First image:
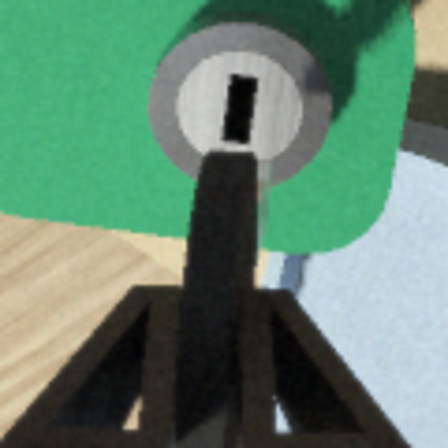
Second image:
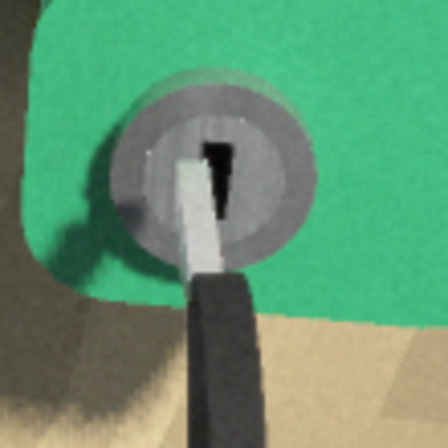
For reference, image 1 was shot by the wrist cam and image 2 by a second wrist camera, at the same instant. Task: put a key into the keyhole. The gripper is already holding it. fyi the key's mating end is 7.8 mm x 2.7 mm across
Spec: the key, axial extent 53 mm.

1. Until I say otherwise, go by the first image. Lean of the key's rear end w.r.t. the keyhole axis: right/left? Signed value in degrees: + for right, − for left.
-3
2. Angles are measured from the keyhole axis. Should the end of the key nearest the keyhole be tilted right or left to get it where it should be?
left
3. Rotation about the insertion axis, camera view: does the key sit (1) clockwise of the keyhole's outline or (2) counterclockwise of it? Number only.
2
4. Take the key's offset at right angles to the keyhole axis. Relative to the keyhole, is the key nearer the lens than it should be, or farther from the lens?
Farther
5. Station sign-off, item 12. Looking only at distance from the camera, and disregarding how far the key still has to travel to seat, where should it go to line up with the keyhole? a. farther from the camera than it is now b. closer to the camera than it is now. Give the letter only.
b
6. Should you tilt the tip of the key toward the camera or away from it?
toward
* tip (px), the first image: (258, 174)
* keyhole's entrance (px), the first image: (239, 109)
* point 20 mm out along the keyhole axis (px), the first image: (230, 186)
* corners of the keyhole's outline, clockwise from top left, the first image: (230, 73), (258, 77), (248, 144), (220, 141)
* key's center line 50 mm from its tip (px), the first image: (206, 373)
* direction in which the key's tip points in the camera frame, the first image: [0.08, -0.31, 0.95]
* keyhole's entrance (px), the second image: (214, 180)
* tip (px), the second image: (189, 179)
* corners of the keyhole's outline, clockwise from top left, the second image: (202, 140), (235, 143), (225, 220), (193, 217)
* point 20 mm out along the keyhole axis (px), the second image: (219, 277)
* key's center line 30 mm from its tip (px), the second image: (213, 382)
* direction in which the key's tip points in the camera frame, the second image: [-0.11, -0.62, 0.78]
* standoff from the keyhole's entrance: 8.4 mm
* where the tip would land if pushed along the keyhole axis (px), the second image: (188, 143)
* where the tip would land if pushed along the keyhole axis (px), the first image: (261, 143)
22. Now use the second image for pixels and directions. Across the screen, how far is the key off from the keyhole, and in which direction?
2.3 mm to the left
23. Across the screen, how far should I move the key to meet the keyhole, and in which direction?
2.3 mm to the right
